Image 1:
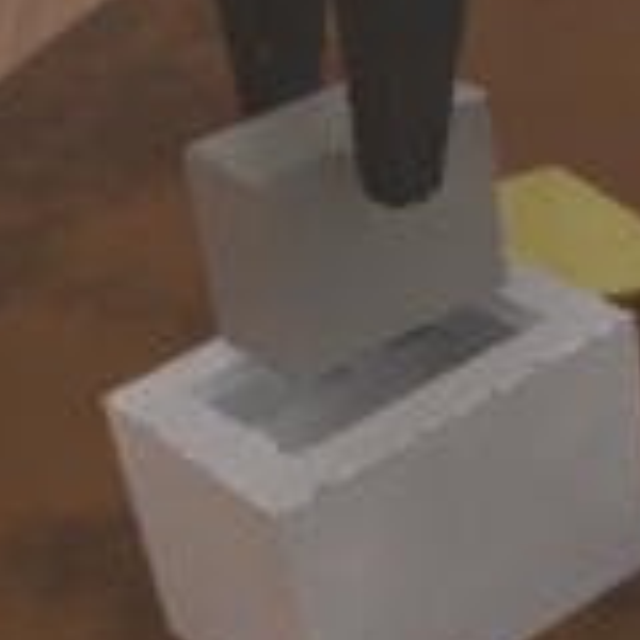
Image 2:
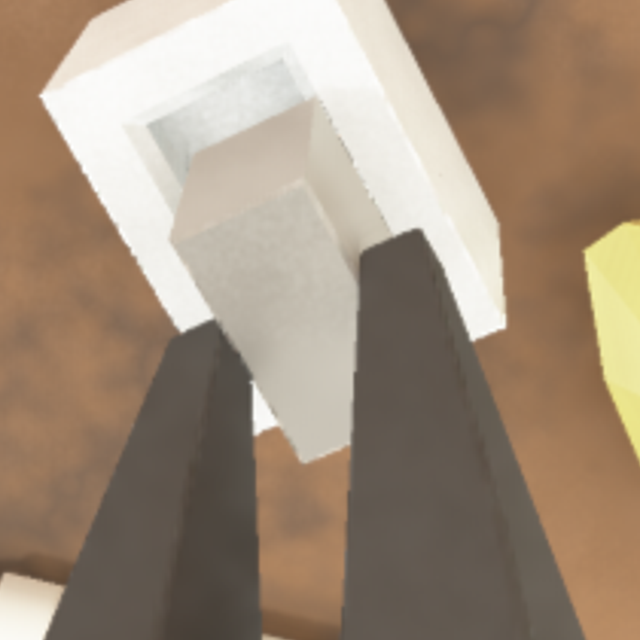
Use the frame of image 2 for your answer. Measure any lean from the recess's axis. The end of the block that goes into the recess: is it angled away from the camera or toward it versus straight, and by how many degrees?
Toward the camera, 2°
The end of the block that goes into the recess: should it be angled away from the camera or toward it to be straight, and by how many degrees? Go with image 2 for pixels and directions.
Away from the camera, 2°
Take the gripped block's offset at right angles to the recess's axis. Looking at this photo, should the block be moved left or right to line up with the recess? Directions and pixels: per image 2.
It should be moved left.
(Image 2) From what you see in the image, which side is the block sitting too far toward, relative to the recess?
The right
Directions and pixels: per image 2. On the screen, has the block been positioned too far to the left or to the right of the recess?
It has been positioned too far to the right.
